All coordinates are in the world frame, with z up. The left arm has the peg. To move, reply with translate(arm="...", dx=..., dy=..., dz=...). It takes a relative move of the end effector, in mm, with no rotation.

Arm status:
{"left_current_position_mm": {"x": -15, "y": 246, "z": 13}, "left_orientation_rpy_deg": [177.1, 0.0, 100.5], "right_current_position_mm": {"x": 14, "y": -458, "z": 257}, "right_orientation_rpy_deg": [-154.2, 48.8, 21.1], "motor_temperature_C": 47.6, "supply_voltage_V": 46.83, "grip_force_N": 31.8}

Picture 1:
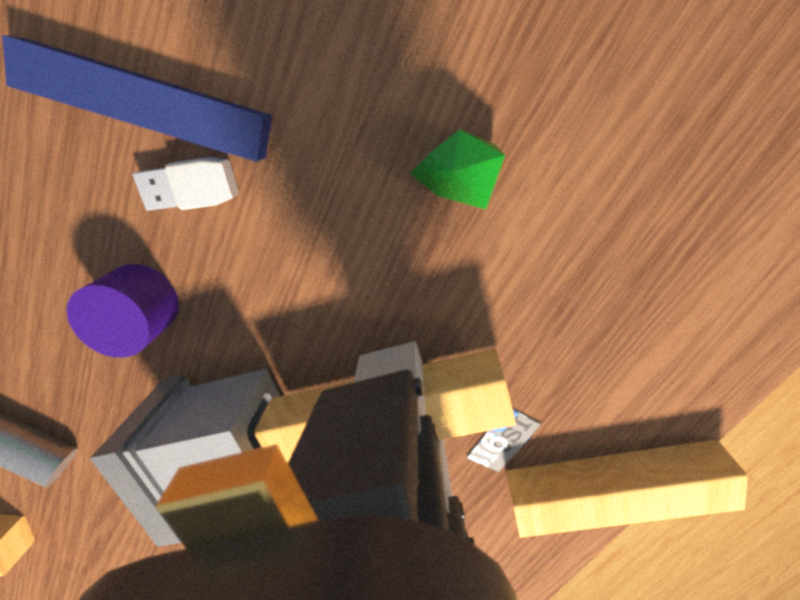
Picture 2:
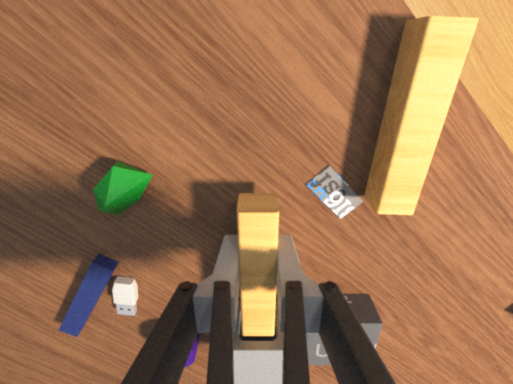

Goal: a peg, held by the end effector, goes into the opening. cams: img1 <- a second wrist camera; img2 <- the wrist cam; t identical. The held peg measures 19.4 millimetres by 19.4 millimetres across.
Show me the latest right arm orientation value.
[-154.2, 48.8, 21.1]
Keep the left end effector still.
translate(arm="left", dx=0, dy=0, dz=0)
